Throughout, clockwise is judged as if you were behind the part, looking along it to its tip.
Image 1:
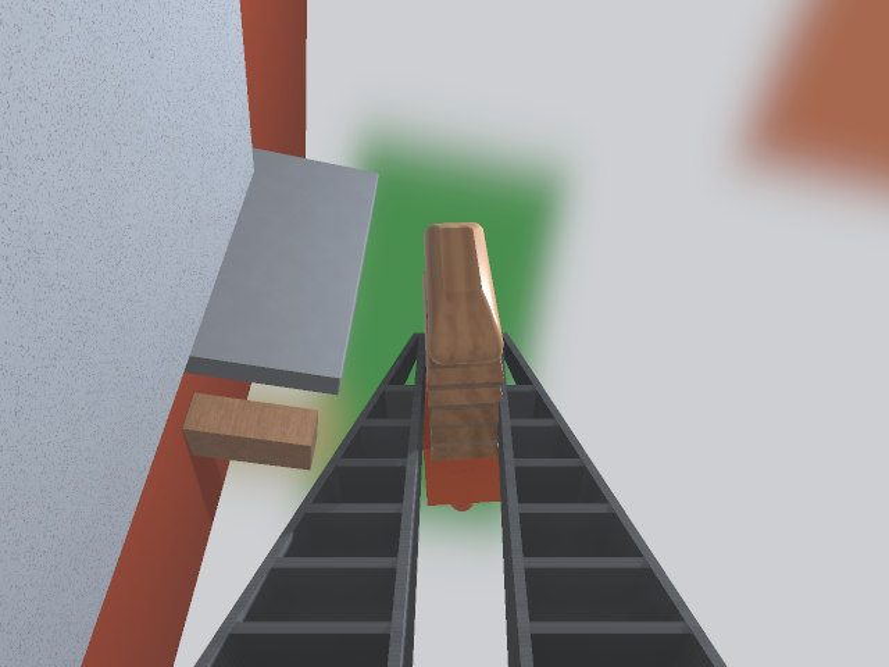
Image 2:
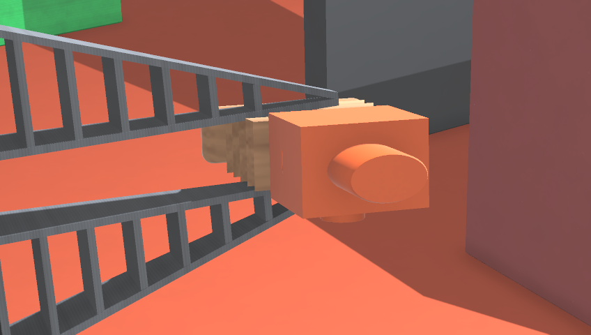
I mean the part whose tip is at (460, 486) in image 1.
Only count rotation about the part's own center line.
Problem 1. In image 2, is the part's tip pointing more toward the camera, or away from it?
Toward

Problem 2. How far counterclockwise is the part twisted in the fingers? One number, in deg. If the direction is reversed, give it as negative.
4.0
